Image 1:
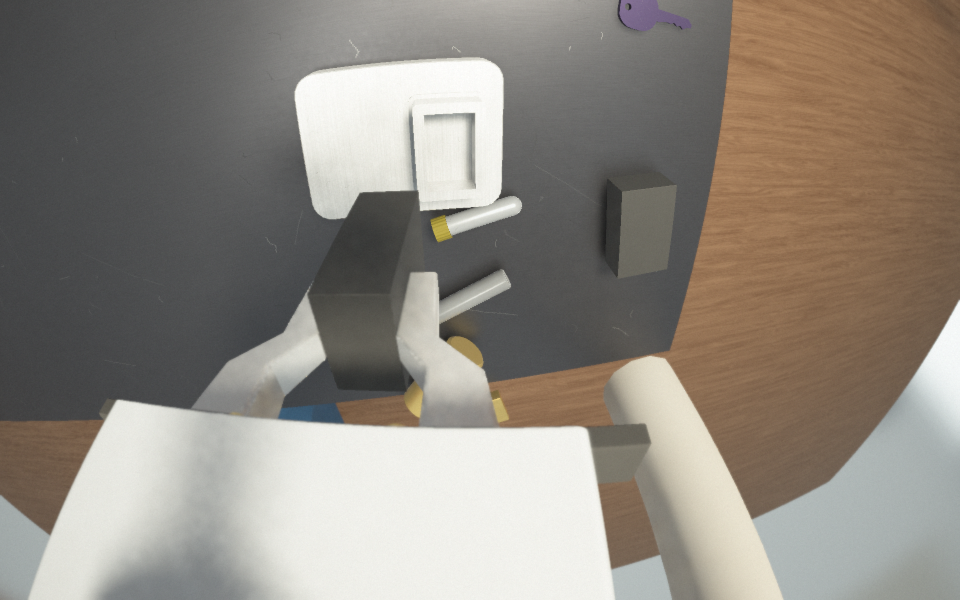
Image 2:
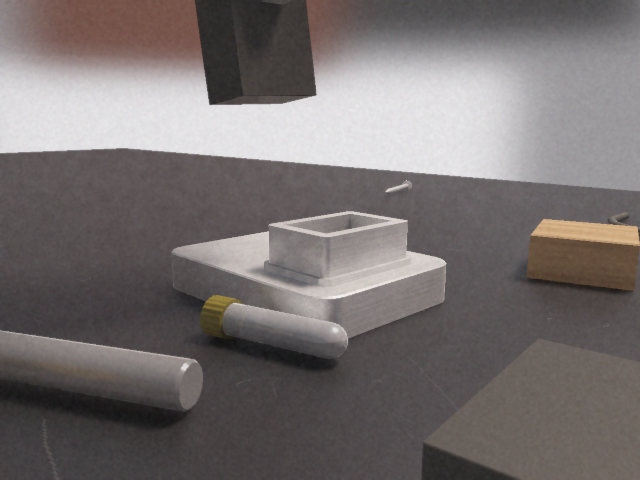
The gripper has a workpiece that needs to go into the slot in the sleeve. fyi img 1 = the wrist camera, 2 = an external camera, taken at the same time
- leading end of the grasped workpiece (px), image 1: [394, 234]
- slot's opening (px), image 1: [450, 153]
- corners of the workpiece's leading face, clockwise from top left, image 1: [360, 192], [418, 189], [425, 273], [373, 274]
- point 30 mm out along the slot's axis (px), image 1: [457, 175]
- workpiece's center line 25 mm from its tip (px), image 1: [382, 272]
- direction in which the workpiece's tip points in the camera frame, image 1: [0.00, -0.63, 0.77]
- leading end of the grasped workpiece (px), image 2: [264, 100]
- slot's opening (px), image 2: [339, 222]
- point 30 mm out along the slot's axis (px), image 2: [340, 145]
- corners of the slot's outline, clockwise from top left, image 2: [283, 224], [350, 213], [393, 220], [326, 233]
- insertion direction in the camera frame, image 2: [-0.01, 0.98, 0.21]
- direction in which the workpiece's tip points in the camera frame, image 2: [0.12, 0.99, 0.13]
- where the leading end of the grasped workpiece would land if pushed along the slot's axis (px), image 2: [265, 218]
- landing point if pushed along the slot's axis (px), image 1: [396, 188]

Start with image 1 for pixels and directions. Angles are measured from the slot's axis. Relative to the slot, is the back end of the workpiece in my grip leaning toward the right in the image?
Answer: No

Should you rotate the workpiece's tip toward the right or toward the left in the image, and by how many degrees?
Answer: Toward the left, 8°

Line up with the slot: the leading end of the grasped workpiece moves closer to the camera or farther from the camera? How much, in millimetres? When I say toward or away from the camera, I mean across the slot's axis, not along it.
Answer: 15.0 mm closer

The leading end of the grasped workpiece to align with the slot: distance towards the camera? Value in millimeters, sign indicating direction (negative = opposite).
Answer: 15.0

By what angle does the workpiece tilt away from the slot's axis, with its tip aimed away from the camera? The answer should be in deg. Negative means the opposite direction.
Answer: -1

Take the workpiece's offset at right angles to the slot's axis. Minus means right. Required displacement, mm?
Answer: -26.8 mm

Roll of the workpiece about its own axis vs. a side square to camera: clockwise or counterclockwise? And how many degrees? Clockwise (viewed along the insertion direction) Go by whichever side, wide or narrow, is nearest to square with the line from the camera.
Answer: 22 degrees counterclockwise

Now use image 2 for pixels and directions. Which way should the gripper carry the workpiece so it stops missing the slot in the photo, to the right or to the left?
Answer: It should carry it to the right.

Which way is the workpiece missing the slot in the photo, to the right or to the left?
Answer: It's missing it to the left.

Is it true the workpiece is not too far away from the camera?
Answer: No

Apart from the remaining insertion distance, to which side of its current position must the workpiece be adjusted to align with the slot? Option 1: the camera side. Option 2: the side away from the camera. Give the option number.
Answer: 1
